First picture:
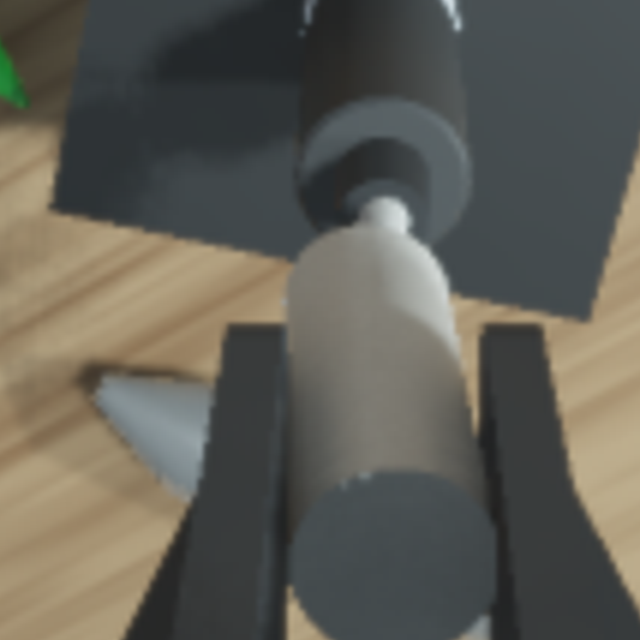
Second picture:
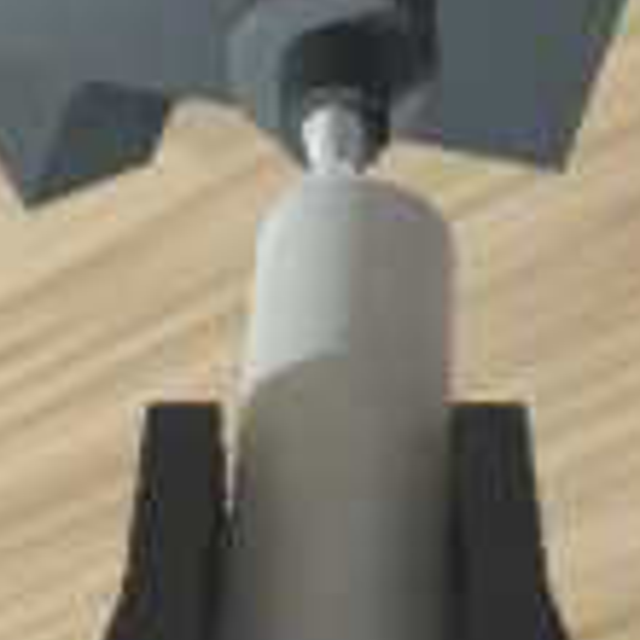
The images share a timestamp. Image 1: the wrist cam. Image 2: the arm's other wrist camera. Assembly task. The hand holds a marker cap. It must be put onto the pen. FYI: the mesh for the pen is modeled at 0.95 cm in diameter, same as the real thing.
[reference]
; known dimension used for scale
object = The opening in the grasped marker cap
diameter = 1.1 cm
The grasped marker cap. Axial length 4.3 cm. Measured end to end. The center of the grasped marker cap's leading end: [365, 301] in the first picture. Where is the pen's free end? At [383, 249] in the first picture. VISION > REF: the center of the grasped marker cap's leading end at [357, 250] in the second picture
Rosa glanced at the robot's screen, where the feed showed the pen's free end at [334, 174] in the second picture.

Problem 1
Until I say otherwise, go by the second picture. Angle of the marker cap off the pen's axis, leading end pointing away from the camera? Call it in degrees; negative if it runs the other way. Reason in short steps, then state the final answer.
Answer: Leading end at [357, 250]
30 mm back along its center line: [337, 568]
If it were straight, that would be at [361, 542]
The difference has a component of 27.4 px away from the camera
At about 11.4 px/mm, that's 27.4 / 11.4 = 2.4 mm
Its tail end leans asin(2.4 / 30) = 5° that way, so its leading end points toward the camera
Answer: -5
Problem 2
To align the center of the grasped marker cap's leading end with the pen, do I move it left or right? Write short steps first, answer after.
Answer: Leading end at [357, 250], pen at [334, 174]
Gap along the axis ≈ 9.6 mm
Pushed straight on, it lands at [356, 174]
Its miss has a component of 21.9 px right
Scale that way ≈ 13.16 px/mm
Offset = 21.9 / 13.16 = 1.7 mm
Answer: Left
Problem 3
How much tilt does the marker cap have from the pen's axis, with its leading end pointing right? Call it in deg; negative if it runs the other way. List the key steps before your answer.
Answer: Leading end at [357, 250]
30 mm back along its center line: [337, 568]
If it were straight, that would be at [361, 542]
The difference has a component of 24.7 px left
At about 16.12 px/mm, that's 24.7 / 16.12 = 1.5 mm
Its tail end leans asin(1.5 / 30) = 3° that way, so its leading end points right
Answer: 3
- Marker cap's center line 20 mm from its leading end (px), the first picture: [377, 407]
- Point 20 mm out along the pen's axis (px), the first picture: [385, 363]
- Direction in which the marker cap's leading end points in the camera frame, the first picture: [-0.02, -0.22, 0.97]
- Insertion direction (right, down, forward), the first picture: [0.03, -0.30, 0.95]
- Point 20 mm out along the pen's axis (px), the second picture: [334, 341]
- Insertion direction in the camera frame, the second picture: [0.00, -0.66, 0.75]
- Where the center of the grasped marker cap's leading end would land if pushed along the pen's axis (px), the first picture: [365, 249]
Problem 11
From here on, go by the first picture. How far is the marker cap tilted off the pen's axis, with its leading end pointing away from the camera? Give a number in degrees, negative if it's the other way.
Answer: 5
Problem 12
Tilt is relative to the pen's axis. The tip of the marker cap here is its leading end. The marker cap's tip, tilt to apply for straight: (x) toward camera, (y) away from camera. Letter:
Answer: x
